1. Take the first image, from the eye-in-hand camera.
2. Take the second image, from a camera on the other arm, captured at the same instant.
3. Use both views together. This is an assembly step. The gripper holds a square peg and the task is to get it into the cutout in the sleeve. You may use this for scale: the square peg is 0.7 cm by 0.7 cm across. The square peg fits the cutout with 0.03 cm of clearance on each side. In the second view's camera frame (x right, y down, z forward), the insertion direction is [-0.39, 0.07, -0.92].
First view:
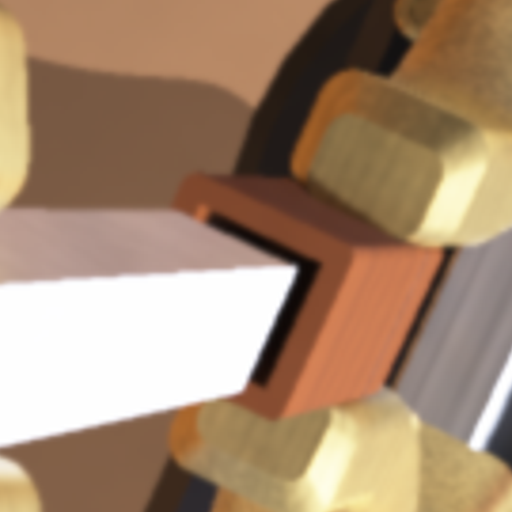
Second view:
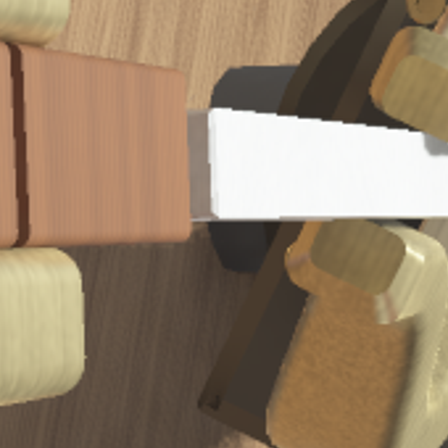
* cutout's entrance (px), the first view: (233, 297)
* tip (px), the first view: (210, 300)
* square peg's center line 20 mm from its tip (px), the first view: (107, 311)
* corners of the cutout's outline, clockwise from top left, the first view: (200, 204), (323, 263), (265, 389), (144, 330)
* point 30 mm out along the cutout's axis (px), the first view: (79, 311)
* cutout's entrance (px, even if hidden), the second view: (108, 159)
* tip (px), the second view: (164, 165)
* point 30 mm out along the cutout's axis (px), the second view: (273, 168)
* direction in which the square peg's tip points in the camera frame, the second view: [-0.39, 0.07, -0.92]
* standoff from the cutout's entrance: 7.6 mm
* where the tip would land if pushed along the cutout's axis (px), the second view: (117, 162)
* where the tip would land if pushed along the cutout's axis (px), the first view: (243, 297)
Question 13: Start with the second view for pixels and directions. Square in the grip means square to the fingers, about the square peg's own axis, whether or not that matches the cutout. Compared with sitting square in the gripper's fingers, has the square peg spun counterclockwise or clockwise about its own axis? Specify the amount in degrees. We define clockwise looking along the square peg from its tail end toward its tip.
clockwise, 27.7 deg
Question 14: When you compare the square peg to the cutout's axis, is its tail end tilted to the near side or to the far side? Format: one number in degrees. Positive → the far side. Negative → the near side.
-0.1
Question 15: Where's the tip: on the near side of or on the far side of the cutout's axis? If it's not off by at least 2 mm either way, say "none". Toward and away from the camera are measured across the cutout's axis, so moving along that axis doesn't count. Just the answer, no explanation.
none
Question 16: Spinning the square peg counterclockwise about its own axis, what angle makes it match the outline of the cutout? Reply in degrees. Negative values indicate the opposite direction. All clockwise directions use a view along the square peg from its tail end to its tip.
0.0
